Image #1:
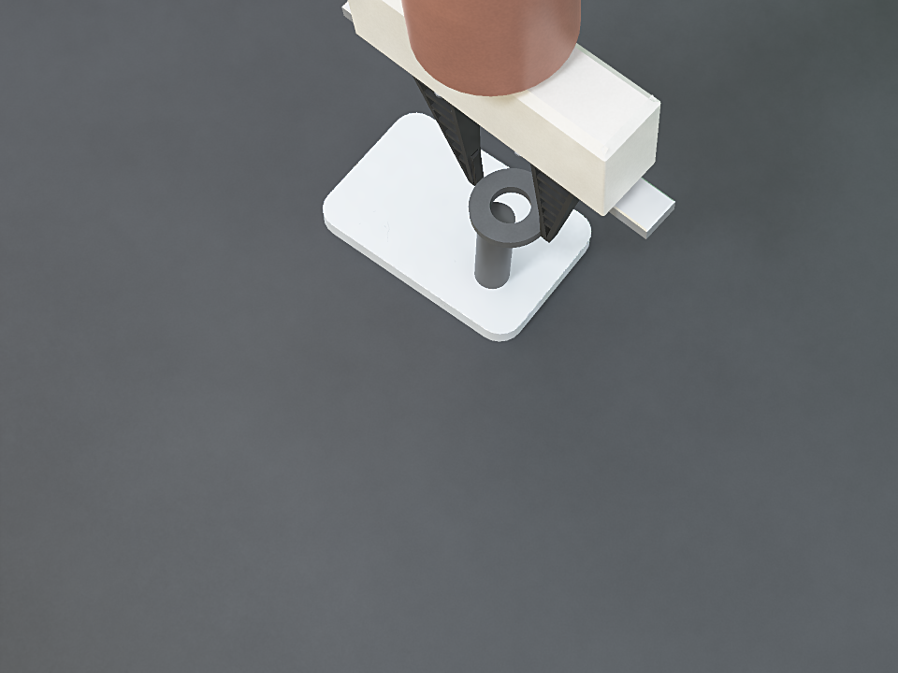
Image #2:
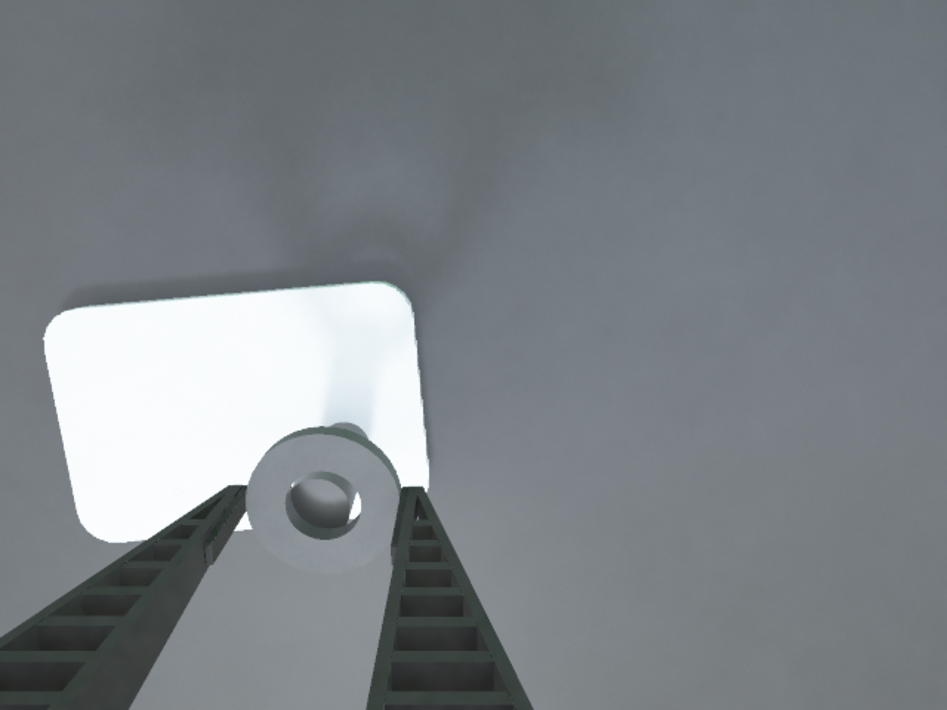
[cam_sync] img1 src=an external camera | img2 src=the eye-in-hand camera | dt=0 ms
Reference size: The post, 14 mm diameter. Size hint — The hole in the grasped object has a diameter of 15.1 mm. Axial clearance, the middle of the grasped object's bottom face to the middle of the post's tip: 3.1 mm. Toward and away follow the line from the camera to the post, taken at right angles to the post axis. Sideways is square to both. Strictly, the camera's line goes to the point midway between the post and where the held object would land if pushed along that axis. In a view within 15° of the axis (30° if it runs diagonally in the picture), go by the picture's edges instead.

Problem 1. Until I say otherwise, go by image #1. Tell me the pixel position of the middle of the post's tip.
(496, 218)
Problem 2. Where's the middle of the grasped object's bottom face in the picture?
(510, 210)
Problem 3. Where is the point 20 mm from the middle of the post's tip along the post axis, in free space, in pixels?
(498, 190)
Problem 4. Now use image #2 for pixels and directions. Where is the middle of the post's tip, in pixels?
(316, 510)
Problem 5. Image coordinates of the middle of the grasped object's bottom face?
(327, 495)
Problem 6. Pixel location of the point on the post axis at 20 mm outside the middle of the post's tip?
(297, 554)
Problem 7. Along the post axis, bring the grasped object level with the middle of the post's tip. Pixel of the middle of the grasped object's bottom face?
(330, 489)
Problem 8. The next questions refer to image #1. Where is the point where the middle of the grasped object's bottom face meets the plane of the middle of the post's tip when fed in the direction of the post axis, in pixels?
(510, 215)
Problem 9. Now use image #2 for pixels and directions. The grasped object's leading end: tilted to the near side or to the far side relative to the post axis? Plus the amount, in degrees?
6 degrees to the near side
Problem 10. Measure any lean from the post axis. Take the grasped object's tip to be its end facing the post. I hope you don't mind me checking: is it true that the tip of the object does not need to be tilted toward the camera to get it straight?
Yes
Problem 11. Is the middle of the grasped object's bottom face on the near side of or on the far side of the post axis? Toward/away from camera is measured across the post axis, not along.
near side
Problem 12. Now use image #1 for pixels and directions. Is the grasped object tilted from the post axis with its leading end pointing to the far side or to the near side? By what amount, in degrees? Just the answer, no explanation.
3 degrees to the far side
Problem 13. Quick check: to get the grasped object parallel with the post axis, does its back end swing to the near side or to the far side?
far side
